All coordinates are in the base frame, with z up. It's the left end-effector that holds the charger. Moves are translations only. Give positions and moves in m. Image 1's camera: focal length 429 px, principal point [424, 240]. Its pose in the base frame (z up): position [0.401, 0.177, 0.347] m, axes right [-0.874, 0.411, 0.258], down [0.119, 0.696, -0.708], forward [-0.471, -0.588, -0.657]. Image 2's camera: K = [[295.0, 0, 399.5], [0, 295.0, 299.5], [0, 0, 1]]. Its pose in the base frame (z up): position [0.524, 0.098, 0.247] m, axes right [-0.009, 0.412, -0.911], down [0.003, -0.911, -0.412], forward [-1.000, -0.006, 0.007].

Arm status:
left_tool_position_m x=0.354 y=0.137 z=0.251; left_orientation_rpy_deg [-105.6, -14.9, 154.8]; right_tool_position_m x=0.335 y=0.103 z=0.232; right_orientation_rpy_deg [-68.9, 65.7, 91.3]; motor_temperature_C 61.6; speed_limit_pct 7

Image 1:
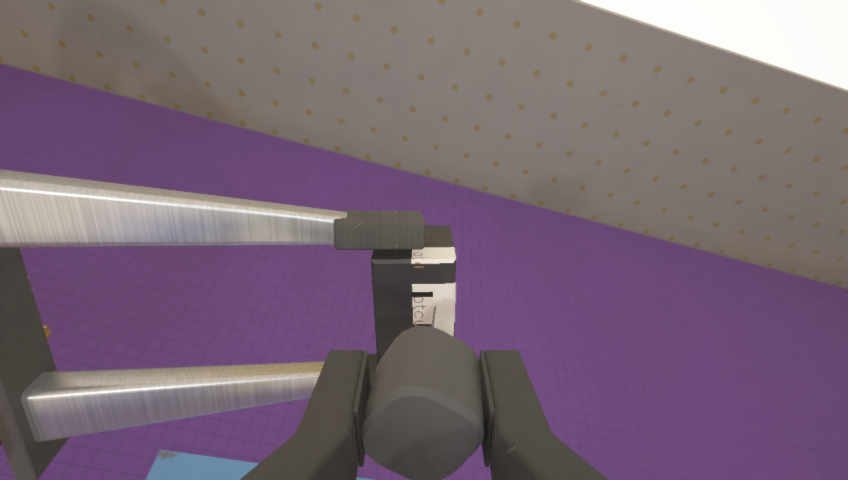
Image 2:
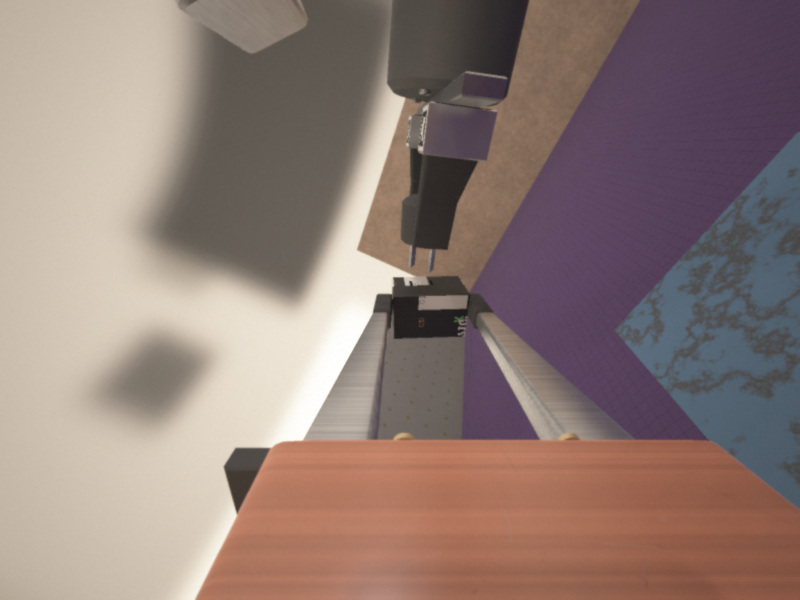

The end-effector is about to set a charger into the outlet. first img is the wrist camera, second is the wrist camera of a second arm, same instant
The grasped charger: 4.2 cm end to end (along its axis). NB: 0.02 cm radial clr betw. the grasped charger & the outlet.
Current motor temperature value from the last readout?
61.6 C
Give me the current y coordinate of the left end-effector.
0.137 m
